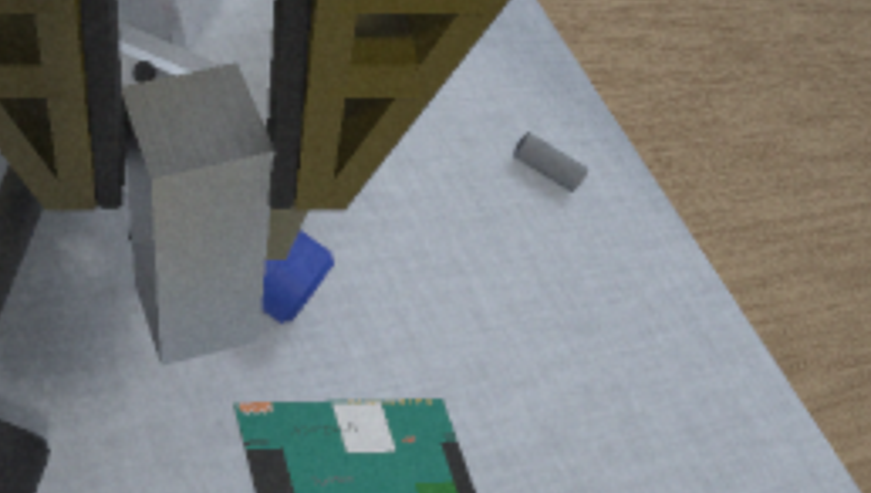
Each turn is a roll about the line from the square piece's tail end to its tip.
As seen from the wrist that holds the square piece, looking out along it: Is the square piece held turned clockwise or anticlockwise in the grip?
Anticlockwise

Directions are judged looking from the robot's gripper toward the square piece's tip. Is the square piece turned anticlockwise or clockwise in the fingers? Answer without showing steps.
Anticlockwise
